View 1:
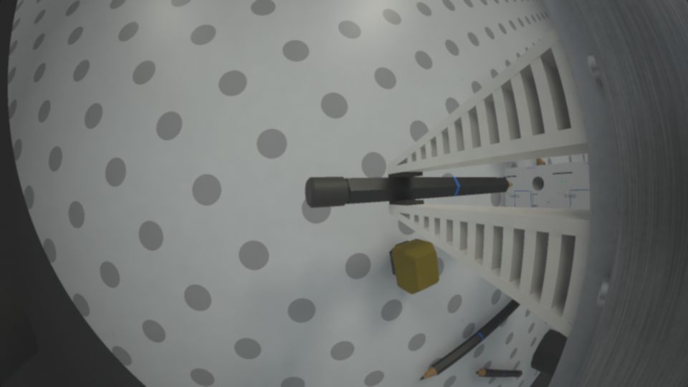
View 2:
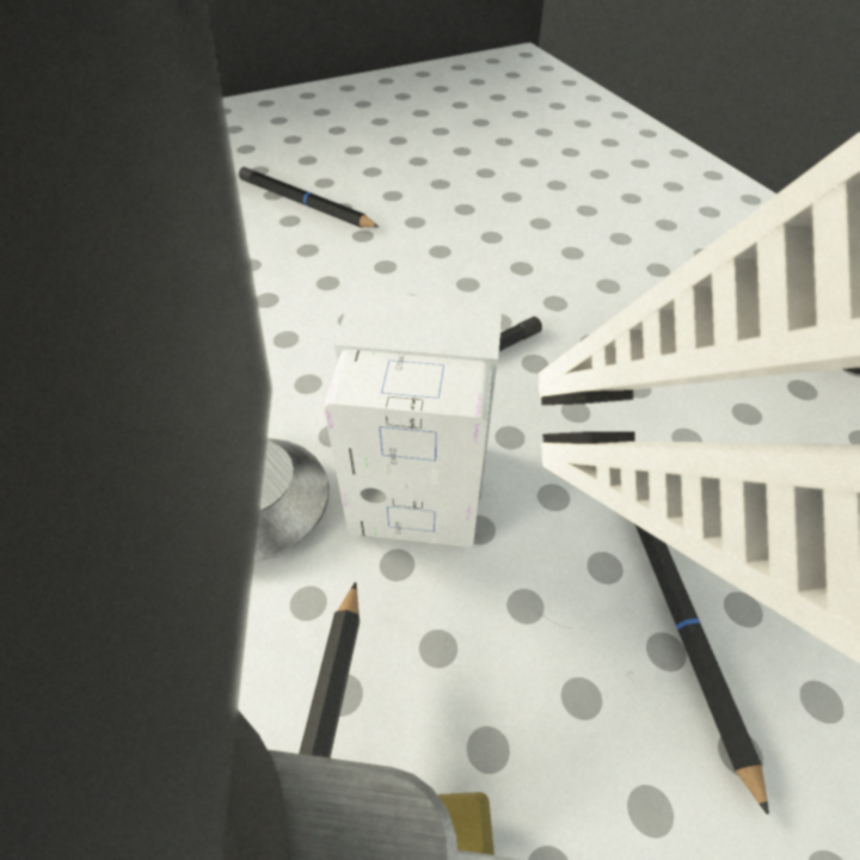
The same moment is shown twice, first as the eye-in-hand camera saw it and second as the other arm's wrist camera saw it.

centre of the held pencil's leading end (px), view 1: [512, 184]
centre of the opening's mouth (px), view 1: [538, 183]
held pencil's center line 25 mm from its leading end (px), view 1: [494, 185]
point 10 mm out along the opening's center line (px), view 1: [532, 183]
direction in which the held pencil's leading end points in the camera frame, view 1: [0.92, -0.04, 0.40]
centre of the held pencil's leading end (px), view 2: [355, 582]
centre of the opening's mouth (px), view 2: [373, 495]
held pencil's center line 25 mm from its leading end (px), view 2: [341, 644]
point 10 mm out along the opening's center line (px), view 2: [369, 515]
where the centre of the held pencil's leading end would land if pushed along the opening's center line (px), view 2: [373, 499]
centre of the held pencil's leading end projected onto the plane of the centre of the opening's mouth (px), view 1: [535, 183]
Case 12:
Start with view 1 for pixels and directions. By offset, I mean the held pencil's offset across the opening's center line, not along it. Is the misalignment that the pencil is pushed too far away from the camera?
Yes
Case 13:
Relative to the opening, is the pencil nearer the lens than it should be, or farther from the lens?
Farther
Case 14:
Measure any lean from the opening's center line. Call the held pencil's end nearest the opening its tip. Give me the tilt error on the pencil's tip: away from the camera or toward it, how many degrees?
Away from the camera, 4.5°
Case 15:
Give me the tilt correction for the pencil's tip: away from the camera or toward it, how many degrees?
Toward the camera, 4.5°
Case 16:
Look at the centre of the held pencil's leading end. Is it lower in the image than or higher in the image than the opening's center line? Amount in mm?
0 mm
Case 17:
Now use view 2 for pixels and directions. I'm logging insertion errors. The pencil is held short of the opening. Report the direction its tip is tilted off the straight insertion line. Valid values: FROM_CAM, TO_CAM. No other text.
FROM_CAM
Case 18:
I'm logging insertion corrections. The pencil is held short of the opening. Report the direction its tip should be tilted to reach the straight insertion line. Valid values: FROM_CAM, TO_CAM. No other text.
TO_CAM
